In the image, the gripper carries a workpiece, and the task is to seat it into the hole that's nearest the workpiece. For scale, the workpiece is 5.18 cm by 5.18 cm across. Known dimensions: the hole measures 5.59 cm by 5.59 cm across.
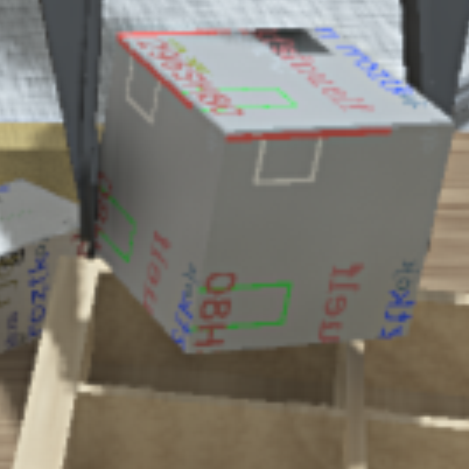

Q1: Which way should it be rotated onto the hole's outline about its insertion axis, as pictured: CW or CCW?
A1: CW
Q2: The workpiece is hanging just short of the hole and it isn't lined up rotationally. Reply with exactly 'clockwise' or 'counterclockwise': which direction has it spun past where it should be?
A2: counterclockwise
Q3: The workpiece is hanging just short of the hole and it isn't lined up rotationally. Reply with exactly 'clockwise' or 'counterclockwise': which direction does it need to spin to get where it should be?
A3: clockwise
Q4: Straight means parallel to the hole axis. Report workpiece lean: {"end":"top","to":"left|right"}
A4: {"end":"top","to":"right"}
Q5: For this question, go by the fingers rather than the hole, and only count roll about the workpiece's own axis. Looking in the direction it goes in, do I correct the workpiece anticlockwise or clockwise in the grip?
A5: clockwise
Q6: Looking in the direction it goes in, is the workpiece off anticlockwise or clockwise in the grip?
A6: anticlockwise
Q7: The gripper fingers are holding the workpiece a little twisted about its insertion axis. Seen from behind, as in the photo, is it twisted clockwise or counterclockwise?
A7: Counterclockwise
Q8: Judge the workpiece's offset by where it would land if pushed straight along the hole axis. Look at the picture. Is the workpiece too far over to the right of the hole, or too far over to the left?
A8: right
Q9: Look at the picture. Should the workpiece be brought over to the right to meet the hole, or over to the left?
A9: left
